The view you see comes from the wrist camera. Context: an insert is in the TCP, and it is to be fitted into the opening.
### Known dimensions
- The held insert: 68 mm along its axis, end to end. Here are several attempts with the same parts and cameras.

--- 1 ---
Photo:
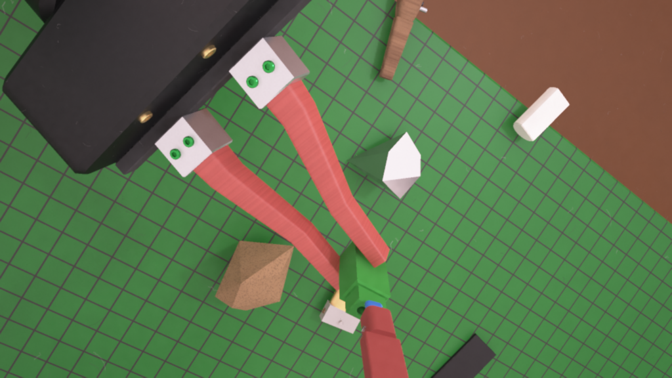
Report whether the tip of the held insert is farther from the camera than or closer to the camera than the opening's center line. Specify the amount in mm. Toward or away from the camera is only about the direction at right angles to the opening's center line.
4.0 mm closer

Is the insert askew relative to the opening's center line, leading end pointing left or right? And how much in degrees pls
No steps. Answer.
3.3° left
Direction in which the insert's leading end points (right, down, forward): [-0.06, -0.47, 0.88]

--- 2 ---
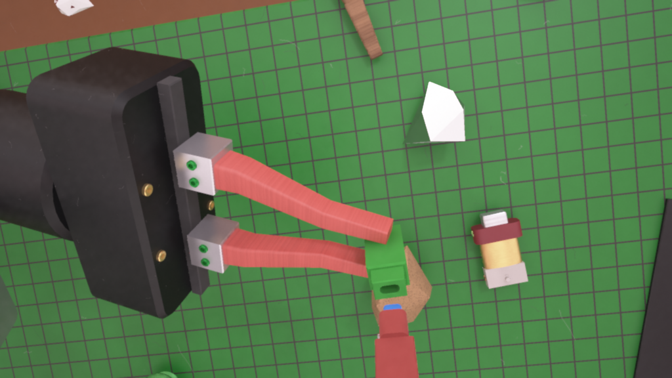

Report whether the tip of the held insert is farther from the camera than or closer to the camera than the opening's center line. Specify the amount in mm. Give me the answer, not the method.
1.8 mm farther

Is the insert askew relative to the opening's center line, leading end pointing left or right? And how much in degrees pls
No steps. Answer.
1.7° right
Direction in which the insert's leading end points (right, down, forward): [0.06, -0.45, 0.89]

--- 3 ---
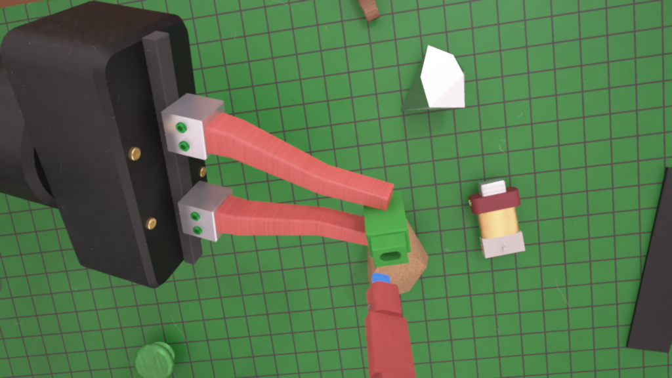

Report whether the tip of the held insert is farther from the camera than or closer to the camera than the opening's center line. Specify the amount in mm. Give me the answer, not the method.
0.6 mm farther

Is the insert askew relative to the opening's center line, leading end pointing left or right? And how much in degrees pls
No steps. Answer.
0.7° left
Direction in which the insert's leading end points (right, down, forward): [-0.02, -0.64, 0.77]

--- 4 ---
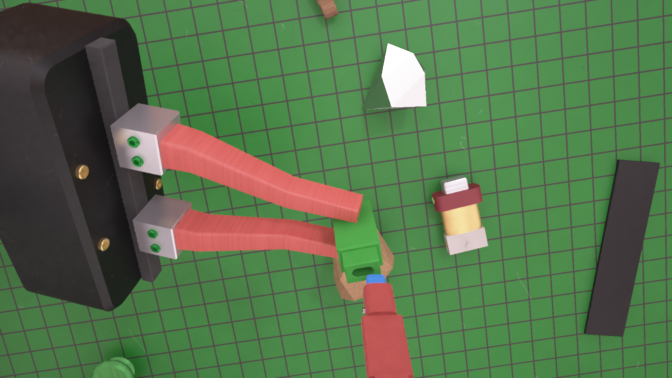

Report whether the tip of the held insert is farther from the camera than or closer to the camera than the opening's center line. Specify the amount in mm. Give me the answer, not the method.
1.4 mm farther

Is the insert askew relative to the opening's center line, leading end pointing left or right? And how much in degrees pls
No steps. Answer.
2.8° right
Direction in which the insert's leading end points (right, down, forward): [-0.05, -0.63, 0.77]

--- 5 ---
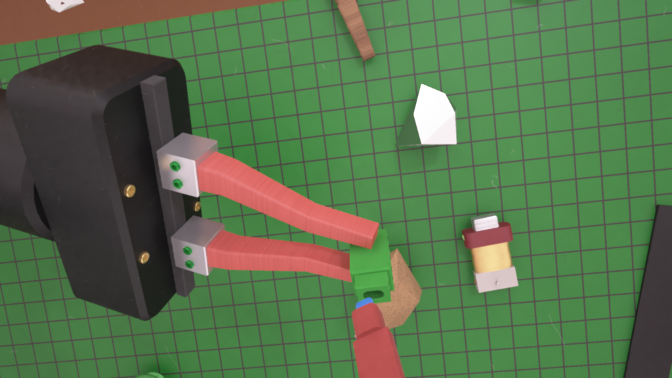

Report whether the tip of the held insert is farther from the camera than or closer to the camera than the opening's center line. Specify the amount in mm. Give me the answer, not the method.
1.0 mm closer

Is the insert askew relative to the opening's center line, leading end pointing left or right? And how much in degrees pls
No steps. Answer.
7.8° left
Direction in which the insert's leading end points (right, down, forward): [-0.11, -0.47, 0.87]

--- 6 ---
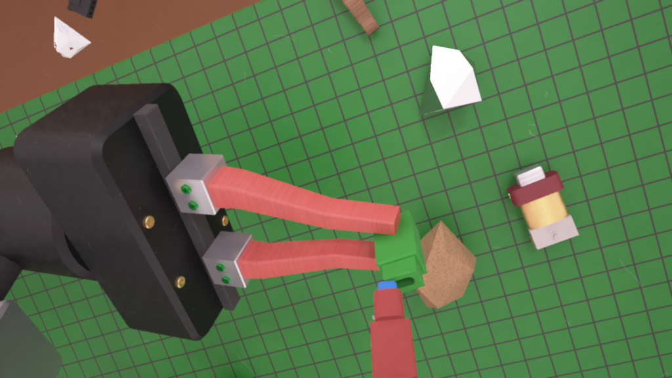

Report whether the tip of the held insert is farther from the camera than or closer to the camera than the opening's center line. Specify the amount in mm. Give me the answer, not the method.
1.1 mm closer

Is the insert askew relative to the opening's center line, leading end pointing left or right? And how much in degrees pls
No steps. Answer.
0.5° right
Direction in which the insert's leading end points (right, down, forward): [0.02, -0.59, 0.81]

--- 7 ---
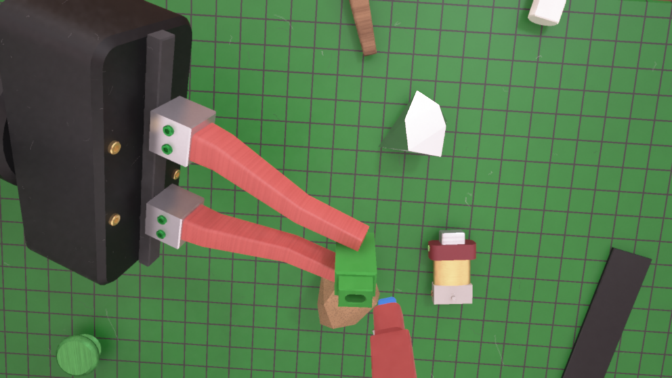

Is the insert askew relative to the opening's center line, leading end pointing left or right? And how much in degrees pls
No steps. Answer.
0.2° left
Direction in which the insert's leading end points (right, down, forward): [0.03, -0.49, 0.87]

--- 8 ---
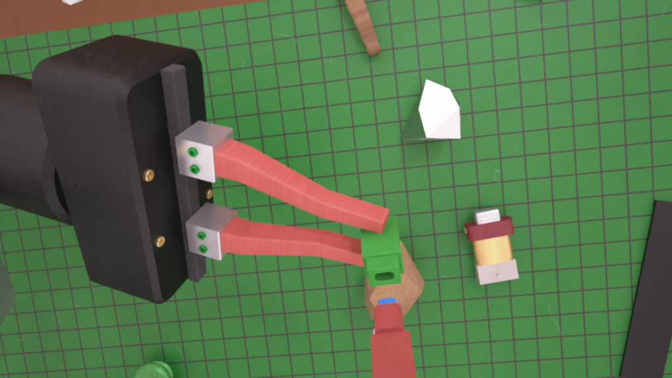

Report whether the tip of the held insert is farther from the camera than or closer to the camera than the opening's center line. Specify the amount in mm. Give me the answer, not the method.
0.0 mm

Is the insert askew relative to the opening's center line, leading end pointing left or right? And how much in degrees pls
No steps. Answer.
0.0°
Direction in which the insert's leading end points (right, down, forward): [0.03, -0.49, 0.87]
